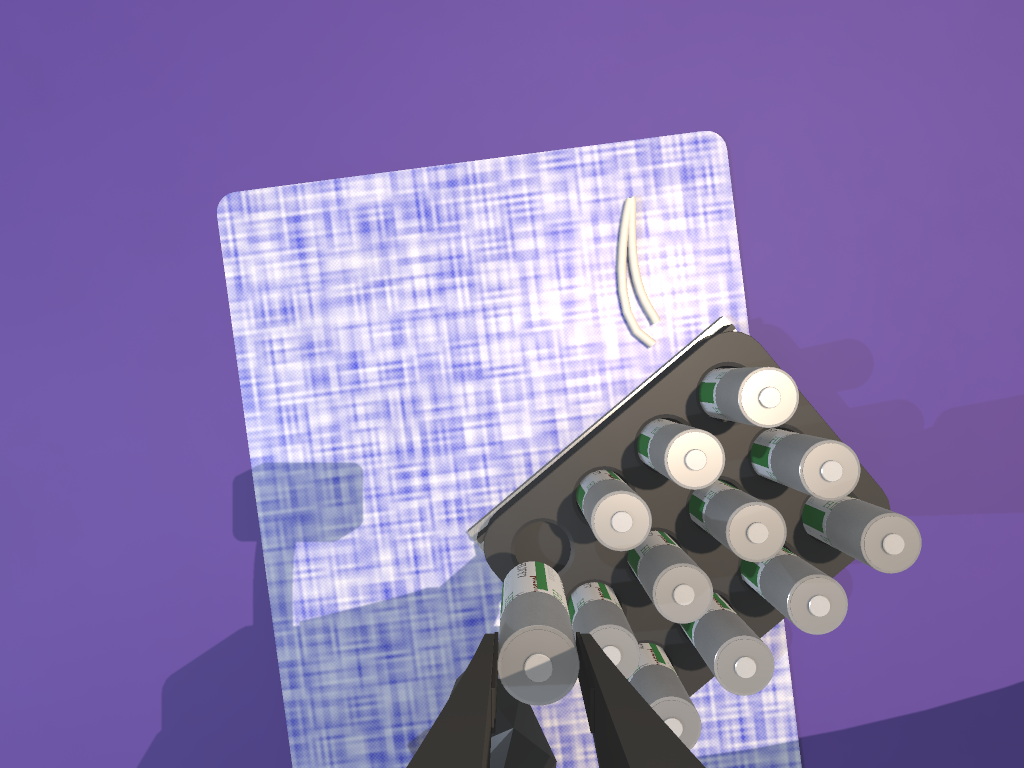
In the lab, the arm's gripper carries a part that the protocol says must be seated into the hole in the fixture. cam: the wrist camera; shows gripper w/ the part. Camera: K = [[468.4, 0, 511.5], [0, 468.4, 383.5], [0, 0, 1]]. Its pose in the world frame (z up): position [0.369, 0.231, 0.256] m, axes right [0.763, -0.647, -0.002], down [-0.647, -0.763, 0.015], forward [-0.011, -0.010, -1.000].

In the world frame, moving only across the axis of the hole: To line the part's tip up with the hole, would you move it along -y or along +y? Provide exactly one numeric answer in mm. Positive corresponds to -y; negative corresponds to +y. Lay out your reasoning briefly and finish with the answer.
Move right ≈ 7.1 mm, along [0.84, -0.54, 0.00]
Move to the far side ≈ -1.9 mm, along [-0.54, -0.84, 0.00]
y: 7.1 × -0.54 + -1.9 × -0.84 = -2.2 mm
=> +2.2
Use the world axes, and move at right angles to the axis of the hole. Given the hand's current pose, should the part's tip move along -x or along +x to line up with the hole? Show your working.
Move right ≈ 7.1 mm, along [0.84, -0.54, 0.00]
Move to the far side ≈ -1.9 mm, along [-0.54, -0.84, 0.00]
x: 7.1 × 0.84 + -1.9 × -0.54 = 7.0 mm
=> +x
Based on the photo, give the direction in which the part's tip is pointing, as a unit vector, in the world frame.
[0.01, 0.01, -1.00]
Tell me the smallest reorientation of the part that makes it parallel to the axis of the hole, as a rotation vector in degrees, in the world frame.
[0, 1, 0]
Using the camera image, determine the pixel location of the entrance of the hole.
[542, 550]
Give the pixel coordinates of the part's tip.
[532, 591]
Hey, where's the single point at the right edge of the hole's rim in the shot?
[570, 546]
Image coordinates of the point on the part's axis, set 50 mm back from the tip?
[538, 666]
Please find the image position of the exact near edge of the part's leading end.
[528, 561]
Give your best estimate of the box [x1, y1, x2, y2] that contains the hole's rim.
[514, 522, 571, 578]
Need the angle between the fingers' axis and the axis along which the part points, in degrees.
2 deg
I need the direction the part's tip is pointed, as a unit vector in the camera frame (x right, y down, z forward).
[0.01, -0.03, 1.00]
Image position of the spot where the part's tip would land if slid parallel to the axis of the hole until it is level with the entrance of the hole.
[529, 555]
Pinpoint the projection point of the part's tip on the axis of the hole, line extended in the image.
[548, 584]
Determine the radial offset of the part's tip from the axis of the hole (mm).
7.3 mm
